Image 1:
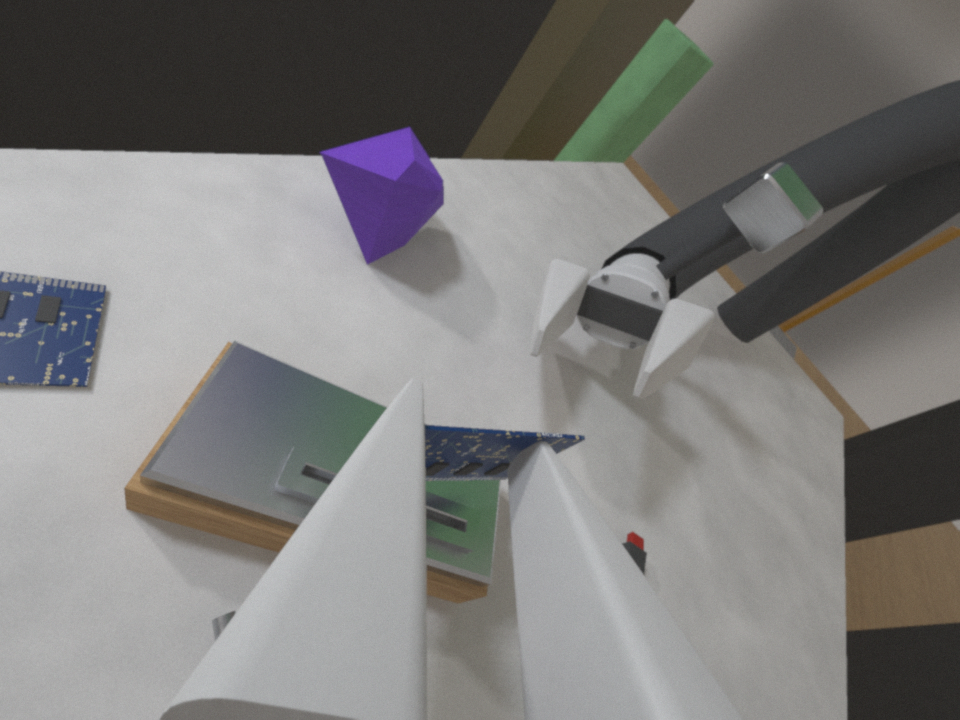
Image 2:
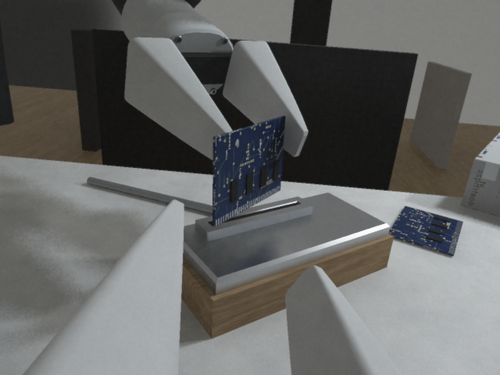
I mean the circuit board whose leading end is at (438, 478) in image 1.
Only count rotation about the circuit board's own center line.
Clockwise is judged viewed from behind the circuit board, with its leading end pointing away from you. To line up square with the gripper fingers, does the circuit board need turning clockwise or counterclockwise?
clockwise
